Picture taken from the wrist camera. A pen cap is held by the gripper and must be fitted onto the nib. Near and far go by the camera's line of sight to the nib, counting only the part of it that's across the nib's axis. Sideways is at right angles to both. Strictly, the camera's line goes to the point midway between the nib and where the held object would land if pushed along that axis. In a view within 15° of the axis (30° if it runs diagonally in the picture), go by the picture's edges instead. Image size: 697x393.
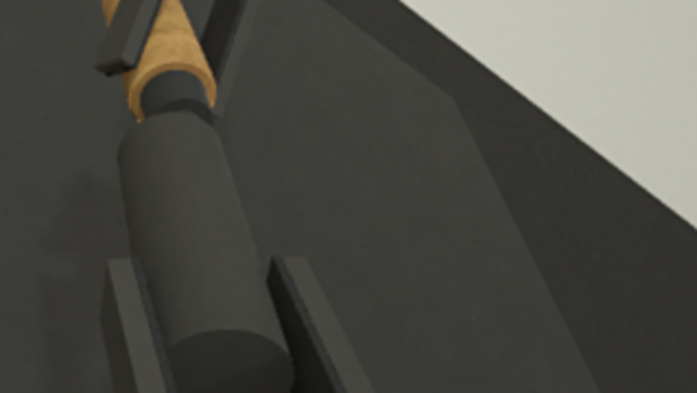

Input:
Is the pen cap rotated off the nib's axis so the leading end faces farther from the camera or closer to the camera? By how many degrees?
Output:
farther, 1 degree
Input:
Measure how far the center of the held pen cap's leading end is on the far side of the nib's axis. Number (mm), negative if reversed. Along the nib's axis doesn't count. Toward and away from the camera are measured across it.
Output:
-12
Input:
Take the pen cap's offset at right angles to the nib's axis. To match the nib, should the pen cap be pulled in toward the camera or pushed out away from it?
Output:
Pushed out
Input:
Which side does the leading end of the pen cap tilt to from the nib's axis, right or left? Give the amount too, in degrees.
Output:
right, 2 degrees
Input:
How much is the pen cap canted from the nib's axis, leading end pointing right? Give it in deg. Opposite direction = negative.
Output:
2
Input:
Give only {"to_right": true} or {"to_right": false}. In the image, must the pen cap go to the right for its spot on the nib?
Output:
{"to_right": true}
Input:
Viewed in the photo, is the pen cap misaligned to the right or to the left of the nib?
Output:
Left
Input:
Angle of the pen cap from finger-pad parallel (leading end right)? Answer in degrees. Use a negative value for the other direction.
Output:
5
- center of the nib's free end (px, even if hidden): (188, 144)
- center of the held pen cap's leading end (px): (169, 154)
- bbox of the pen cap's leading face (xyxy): [117, 111, 221, 195]
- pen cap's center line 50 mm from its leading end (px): (219, 369)
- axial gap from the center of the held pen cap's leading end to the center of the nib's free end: 17 mm
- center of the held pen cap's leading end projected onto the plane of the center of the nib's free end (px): (153, 105)
